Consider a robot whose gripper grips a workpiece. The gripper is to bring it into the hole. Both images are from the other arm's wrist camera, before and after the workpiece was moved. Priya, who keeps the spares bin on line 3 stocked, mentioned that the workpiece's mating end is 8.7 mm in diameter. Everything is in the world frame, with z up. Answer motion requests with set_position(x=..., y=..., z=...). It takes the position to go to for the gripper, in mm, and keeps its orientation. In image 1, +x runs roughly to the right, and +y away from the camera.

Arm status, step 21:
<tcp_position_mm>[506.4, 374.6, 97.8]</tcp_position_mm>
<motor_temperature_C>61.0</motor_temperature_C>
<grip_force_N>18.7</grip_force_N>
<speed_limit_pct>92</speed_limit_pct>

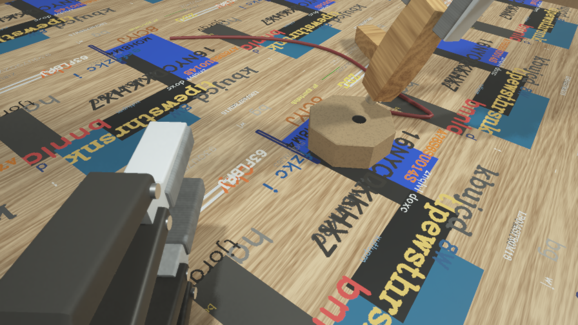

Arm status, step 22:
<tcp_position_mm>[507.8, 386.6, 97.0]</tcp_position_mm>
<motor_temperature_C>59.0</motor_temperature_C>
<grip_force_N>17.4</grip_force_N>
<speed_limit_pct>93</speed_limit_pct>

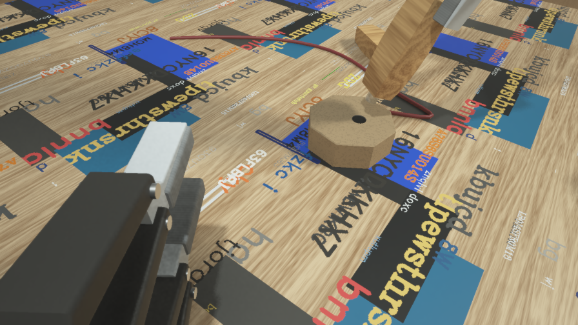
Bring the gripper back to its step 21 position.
set_position(x=506.4, y=374.6, z=97.8)

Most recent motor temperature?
59.0 C
